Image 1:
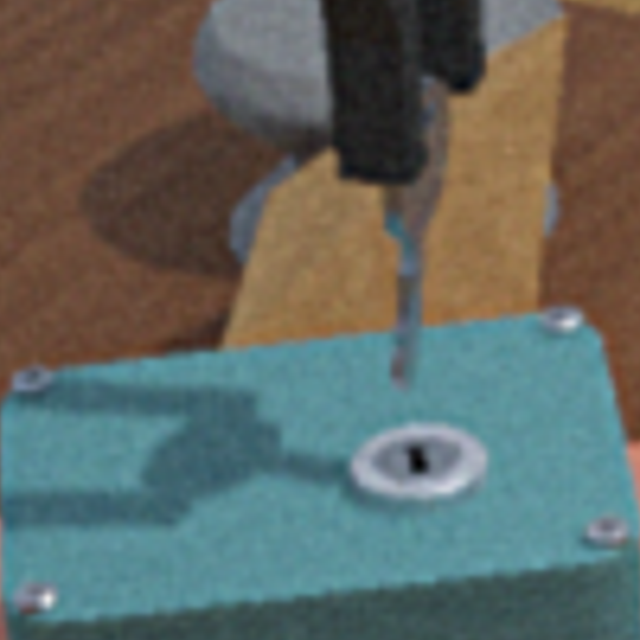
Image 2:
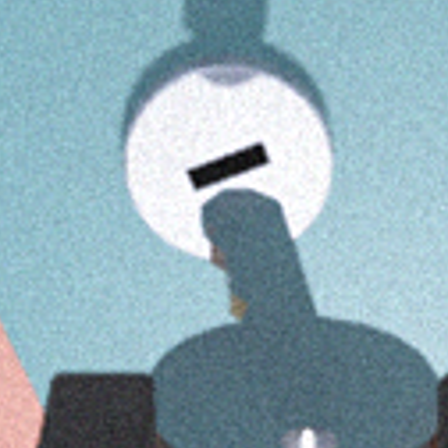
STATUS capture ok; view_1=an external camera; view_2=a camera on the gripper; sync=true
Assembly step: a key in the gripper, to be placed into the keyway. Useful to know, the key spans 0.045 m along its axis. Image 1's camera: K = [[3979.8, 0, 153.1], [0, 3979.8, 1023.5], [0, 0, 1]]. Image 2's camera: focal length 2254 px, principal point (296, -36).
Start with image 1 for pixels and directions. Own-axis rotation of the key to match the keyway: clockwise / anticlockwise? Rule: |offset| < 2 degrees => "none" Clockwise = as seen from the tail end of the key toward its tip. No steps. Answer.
anticlockwise
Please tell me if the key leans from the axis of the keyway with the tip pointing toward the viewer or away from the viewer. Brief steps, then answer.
If it were straight, the key would be seen about 60° from end-on
It's seen about 67° from end-on
Its tail end leans 67 - 60 = 7° away from the viewer, so its tip points toward the viewer
Answer: toward
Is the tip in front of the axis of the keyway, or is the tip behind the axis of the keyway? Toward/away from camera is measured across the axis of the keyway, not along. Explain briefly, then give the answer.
Image 1: tip at (403, 388), keyway at (417, 458)
Image 2: tip at (234, 196), keyway at (228, 166)
Let g be the gap along the axis, d the offset away from image 1's camera, and s the offset to the right in image 1
s ≈ -1.2 mm
In image 1 it looks 10.2 mm out along the axis: 0.86 g + 0.51 d = 10.2
In image 2 it looks 0.8 mm across the axis (right is positive): 0.91 d + 0.42 s = 0.8
Solving: g = 11.0 mm, d = 1.4 mm
Answer: behind
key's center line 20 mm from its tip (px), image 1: (411, 257)
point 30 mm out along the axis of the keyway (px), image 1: (402, 275)
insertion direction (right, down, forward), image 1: [0.11, 0.78, 0.62]
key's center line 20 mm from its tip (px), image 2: (267, 311)
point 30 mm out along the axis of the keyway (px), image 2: (217, 306)
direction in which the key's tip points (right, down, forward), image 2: [-0.15, -0.37, 0.92]
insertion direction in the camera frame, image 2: [0.00, -0.29, 0.96]
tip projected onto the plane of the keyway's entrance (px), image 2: (237, 150)
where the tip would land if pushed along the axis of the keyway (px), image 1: (409, 454)
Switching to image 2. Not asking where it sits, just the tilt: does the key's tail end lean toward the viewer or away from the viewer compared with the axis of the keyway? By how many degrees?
4 degrees away
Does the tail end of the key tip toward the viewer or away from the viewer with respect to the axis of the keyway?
away
